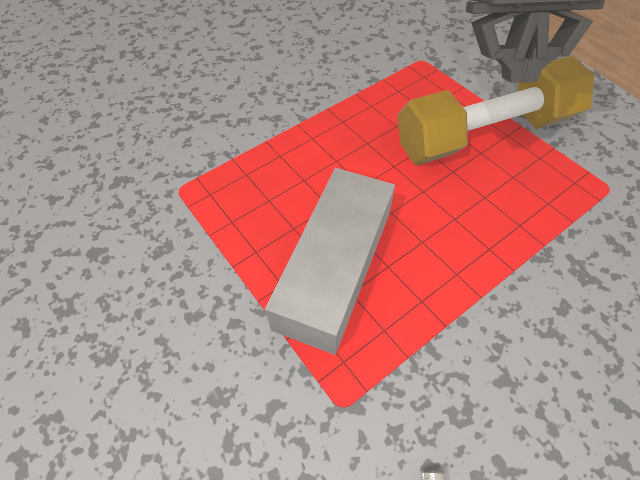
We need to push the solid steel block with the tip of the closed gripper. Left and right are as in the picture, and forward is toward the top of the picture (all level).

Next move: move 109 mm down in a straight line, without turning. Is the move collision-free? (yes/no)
yes
